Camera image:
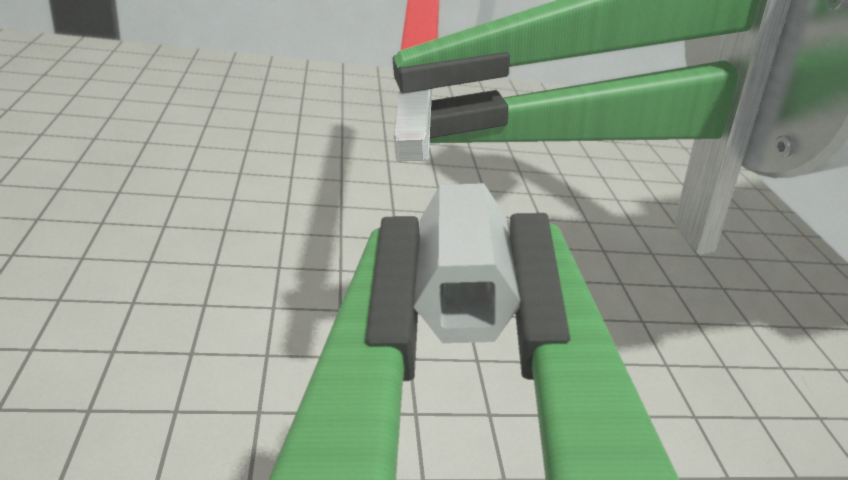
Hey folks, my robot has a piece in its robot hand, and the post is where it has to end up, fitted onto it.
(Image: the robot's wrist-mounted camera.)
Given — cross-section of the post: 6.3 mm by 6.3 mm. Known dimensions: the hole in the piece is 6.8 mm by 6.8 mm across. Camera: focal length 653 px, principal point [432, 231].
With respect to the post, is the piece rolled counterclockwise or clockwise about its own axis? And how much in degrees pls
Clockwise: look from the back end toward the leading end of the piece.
0 deg
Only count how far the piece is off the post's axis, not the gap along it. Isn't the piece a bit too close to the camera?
Yes
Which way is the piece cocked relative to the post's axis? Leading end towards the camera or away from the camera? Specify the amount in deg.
away, 11 deg
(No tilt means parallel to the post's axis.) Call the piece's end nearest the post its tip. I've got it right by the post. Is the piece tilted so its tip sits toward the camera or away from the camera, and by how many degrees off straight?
Tip away from the camera, 11°
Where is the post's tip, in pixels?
[411, 149]
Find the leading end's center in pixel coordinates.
[462, 217]
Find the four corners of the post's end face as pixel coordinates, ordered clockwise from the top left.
[396, 138], [424, 137], [425, 161], [398, 161]
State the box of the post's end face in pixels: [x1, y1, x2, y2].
[396, 137, 425, 161]
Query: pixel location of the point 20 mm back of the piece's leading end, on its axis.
[466, 289]
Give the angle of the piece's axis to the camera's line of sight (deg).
27 deg
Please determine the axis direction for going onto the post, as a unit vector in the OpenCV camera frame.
[0.02, -0.64, 0.77]
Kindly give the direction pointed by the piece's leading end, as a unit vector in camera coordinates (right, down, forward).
[0.01, -0.47, 0.88]
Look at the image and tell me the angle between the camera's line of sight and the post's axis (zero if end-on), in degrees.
33 deg
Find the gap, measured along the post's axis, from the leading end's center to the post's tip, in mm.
25.8 mm
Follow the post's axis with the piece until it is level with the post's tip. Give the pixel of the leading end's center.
[460, 130]
